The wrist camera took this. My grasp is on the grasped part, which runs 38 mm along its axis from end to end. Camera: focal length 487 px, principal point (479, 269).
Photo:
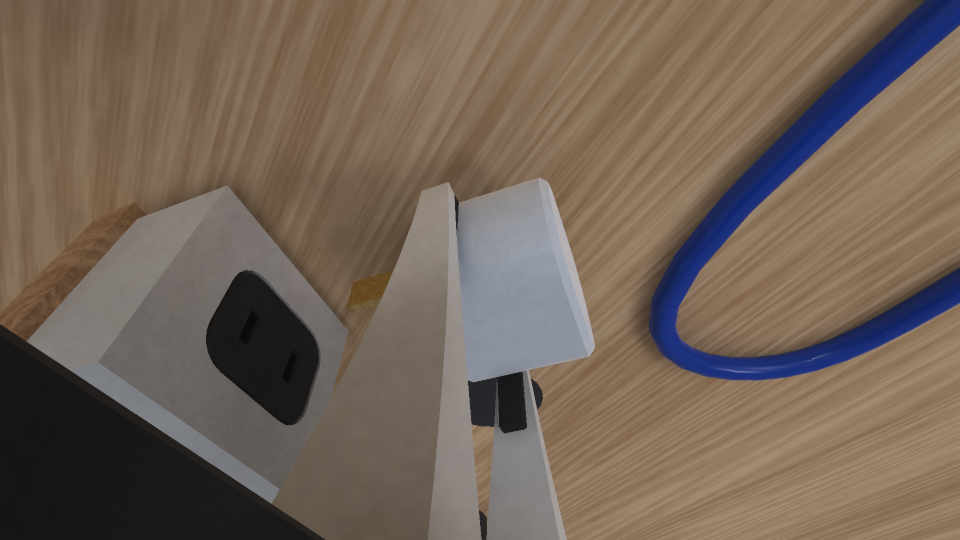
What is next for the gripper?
It's lined up and straight, so push it straight in.
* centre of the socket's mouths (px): (272, 347)
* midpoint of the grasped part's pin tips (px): (368, 320)
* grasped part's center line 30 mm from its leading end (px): (525, 278)
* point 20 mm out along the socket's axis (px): (363, 322)
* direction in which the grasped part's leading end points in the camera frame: [-0.94, 0.26, 0.23]
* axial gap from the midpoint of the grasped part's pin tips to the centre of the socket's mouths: 20.9 mm
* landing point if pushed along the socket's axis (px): (272, 346)
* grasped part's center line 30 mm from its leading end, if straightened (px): (525, 277)
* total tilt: 0.3°
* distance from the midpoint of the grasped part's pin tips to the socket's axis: 0.2 mm
